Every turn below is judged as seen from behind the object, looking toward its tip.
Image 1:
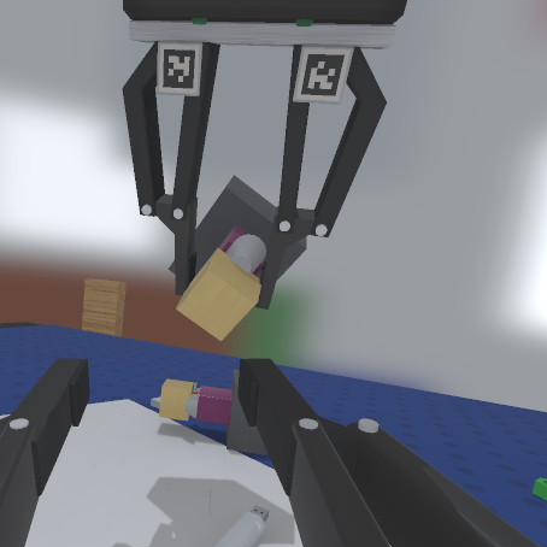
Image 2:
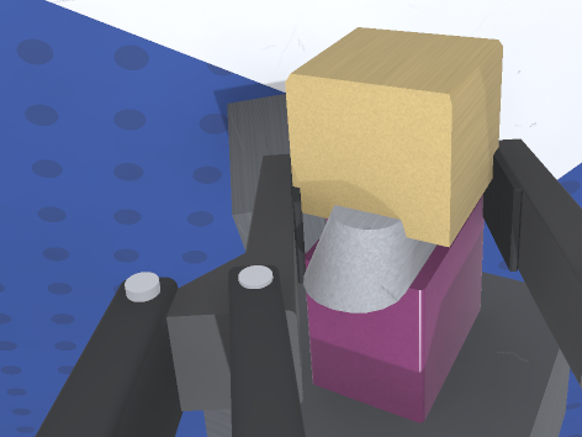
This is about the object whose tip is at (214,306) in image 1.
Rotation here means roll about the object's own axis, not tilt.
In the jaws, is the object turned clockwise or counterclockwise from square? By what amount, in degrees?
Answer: counterclockwise, 30°
